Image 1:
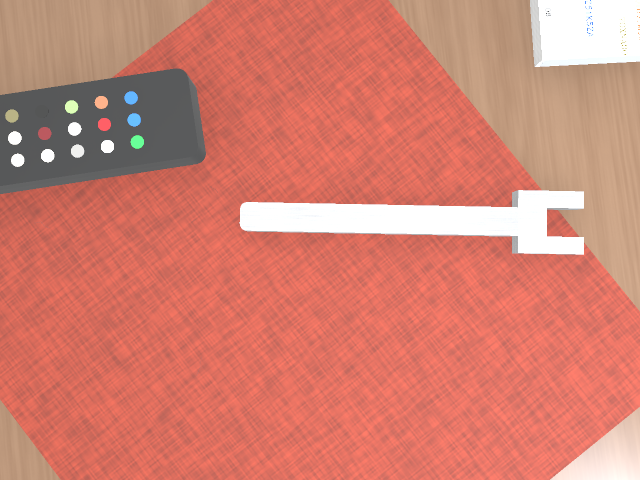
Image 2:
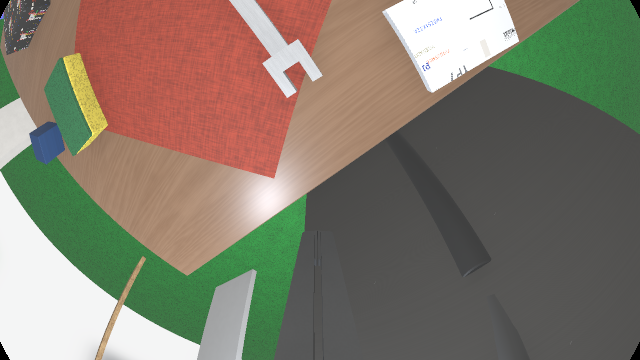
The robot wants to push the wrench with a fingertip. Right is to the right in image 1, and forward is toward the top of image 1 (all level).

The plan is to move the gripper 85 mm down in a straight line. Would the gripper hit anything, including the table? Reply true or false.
false
